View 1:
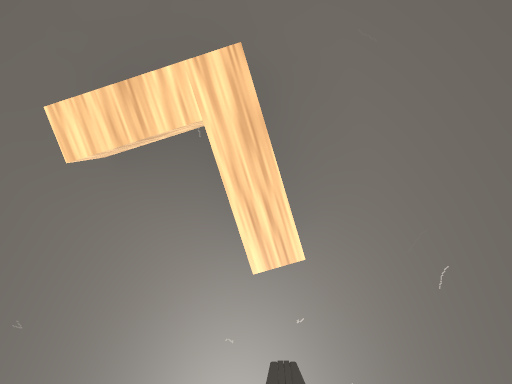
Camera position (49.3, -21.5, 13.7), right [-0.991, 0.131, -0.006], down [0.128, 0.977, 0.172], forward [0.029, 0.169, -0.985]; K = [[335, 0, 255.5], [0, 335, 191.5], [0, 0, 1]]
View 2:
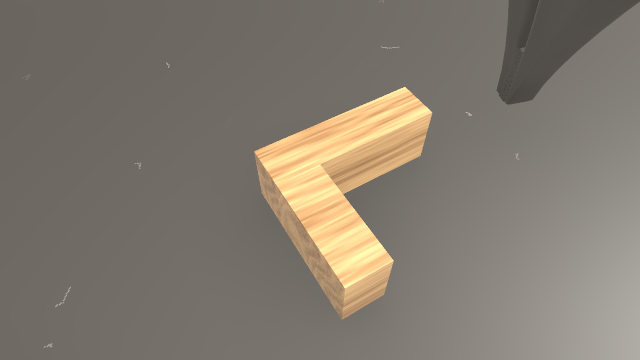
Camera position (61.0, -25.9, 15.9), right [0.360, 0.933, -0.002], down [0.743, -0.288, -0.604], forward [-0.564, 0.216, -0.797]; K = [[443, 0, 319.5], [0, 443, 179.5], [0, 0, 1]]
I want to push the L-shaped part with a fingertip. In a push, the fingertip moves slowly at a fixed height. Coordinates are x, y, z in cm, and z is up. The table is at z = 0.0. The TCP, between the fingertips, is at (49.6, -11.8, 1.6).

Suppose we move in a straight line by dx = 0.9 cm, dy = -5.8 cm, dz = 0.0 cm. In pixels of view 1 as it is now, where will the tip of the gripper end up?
(239, 241)

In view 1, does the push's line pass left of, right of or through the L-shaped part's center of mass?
Through it

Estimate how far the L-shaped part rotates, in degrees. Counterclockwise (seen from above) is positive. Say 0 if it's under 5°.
0

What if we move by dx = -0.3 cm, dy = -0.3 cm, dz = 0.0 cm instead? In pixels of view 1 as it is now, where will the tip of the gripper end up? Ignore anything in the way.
(288, 367)

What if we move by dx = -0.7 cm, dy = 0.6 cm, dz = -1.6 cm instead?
(296, 361)
